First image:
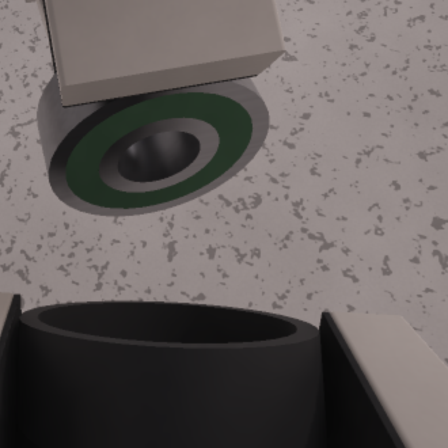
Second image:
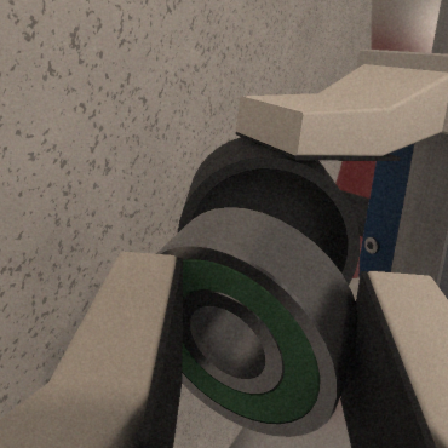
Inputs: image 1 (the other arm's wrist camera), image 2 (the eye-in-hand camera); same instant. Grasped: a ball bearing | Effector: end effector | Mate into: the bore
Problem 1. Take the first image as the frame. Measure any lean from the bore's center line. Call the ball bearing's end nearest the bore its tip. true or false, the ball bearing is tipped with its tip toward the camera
true
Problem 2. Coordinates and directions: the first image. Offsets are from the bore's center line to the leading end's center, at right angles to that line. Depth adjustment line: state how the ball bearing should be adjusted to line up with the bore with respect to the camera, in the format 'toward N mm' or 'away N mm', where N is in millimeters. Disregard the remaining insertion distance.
toward 2.7 mm
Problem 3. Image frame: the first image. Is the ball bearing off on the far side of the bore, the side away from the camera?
Yes
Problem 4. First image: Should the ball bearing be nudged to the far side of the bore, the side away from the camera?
No
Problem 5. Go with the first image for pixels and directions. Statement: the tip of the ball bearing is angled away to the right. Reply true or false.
true
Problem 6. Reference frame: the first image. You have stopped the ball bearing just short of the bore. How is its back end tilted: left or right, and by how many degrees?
Left, 16°
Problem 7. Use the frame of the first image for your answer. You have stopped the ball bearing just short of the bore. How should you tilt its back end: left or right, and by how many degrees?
Right, 16°
